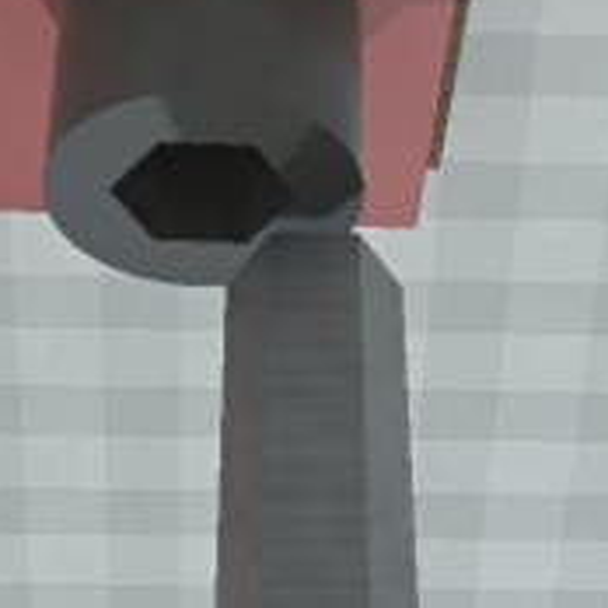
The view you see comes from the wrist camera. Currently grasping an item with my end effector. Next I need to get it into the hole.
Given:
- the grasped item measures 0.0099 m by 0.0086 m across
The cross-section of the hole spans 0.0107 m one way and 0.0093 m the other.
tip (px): [314, 280]
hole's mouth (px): [203, 193]
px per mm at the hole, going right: 17.8
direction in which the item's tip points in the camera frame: [-0.01, -0.53, 0.85]
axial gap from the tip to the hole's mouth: 4 mm
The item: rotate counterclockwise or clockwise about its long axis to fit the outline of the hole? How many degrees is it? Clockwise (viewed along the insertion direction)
clockwise, 4°
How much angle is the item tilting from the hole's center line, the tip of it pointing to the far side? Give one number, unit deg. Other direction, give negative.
+10
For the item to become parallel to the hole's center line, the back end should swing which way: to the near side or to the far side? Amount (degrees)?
far side, 10°
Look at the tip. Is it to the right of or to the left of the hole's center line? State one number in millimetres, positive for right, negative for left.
+6
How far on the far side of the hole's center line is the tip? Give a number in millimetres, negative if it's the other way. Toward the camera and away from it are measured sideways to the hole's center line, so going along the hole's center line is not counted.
+3
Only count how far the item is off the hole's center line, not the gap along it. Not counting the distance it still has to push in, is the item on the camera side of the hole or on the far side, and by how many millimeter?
On the far side, 3 mm.
